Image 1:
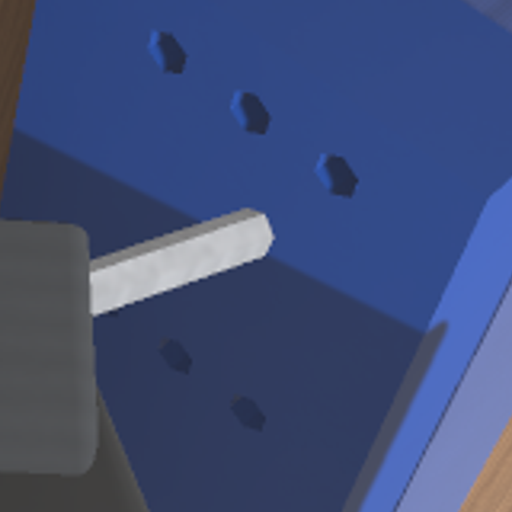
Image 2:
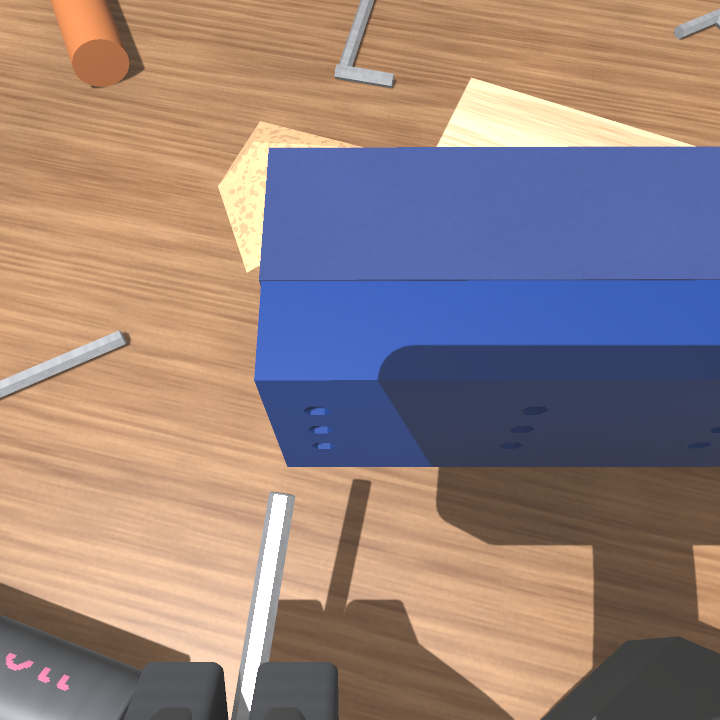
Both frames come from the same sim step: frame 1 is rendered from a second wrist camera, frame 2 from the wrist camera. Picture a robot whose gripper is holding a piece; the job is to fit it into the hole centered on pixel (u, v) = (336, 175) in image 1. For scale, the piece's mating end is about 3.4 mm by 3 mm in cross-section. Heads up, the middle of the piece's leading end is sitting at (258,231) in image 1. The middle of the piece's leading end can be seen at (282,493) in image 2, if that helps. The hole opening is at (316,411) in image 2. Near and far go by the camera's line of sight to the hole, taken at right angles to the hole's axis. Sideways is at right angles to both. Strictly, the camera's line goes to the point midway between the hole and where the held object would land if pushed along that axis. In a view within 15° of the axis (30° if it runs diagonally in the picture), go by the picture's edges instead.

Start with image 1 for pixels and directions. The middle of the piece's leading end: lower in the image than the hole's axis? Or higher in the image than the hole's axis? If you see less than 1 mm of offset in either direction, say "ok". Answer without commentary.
ok
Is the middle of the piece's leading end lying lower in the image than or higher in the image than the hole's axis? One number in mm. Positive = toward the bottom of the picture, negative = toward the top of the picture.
-1
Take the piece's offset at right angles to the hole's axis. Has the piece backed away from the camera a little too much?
No
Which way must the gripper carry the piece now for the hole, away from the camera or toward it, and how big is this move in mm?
Away from the camera, 4 mm.
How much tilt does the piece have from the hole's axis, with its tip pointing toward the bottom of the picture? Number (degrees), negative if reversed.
17
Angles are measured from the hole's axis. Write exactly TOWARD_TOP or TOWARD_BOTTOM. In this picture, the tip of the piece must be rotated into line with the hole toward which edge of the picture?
TOWARD_TOP
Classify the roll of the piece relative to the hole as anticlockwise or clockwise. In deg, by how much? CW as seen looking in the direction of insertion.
0°
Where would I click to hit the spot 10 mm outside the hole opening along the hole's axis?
(249,248)
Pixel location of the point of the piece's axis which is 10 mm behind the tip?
(142,270)
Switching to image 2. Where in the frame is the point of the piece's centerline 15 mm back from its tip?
(262,615)
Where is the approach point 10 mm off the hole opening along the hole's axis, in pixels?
(314,483)
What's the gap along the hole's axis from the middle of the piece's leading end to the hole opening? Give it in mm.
12 mm
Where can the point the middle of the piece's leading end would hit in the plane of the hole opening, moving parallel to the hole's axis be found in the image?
(286,408)
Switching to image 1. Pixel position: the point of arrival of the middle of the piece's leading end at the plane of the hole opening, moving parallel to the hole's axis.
(361,145)
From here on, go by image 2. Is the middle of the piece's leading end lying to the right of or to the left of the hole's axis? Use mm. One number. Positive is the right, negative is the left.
-4
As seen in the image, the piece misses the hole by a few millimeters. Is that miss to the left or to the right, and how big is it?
To the left, 4 mm
